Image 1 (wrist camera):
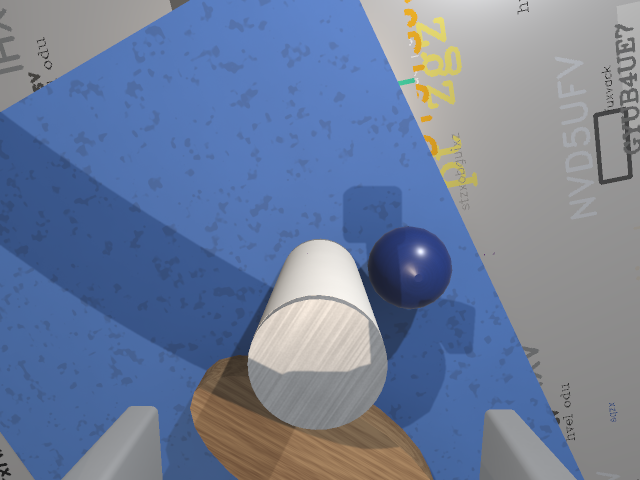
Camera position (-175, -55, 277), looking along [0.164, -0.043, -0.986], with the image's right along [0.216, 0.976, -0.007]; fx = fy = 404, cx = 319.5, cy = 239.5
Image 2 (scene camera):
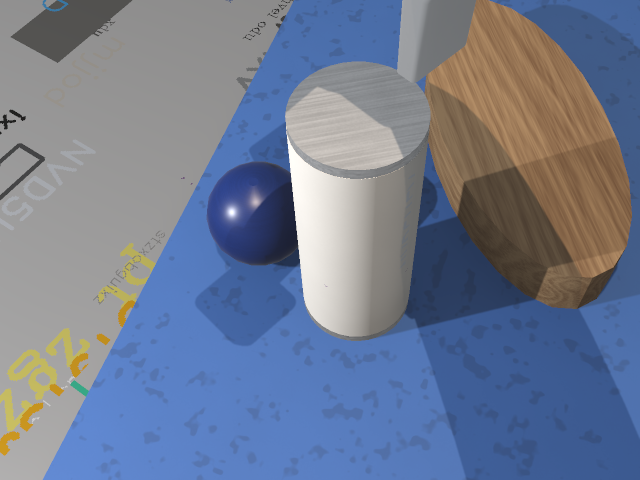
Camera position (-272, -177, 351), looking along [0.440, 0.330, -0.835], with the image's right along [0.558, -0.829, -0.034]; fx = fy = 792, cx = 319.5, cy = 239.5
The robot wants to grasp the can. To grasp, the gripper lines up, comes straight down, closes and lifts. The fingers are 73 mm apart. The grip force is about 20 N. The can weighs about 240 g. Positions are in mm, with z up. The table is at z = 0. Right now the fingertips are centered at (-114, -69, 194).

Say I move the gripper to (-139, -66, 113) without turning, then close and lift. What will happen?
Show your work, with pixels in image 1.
Open fingertips: (228, 261) and (404, 262)
Their height above the table: 113 mm
Way in: clear.
The fingers overlap it by 21 mm from their tips.
They only catch its edge, so the first finger pushes it aside.
Answer: A finger catches its edge, and pushes it aside.
